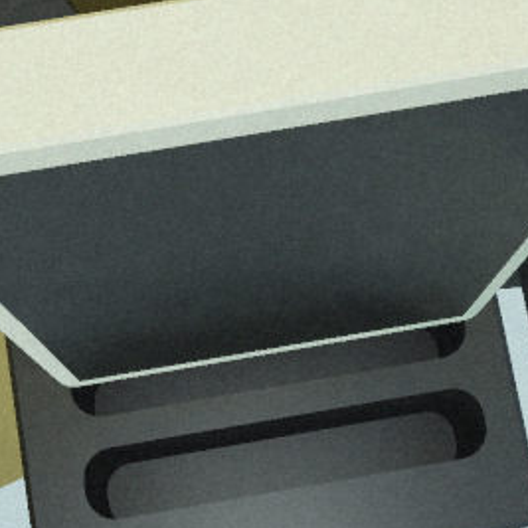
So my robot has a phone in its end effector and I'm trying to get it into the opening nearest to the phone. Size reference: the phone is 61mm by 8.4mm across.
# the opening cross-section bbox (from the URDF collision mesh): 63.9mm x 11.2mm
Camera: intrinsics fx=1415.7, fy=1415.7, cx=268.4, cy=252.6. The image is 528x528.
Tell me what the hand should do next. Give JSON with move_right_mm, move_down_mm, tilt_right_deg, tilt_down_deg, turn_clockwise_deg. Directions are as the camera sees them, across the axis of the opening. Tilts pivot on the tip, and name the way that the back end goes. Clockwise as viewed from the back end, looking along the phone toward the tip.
{"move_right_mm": 0.3, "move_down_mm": -0.4, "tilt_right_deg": 0, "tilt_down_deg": 0, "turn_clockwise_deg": 0}

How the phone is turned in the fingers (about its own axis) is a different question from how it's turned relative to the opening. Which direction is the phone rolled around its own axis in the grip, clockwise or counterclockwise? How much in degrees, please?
10° counterclockwise

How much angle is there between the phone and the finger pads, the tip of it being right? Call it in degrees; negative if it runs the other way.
0

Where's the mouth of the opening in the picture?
(268, 352)

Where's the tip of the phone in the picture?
(267, 324)

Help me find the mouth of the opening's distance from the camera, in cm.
22.6 cm

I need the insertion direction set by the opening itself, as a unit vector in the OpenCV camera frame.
[-0.01, 0.22, 0.98]

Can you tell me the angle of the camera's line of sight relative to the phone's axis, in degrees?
9

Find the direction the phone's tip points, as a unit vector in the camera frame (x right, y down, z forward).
[-0.01, 0.21, 0.98]

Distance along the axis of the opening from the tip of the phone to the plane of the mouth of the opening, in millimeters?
Can't tell exactly when looking along the axis: about 23 to 47 mm. A side view would help.
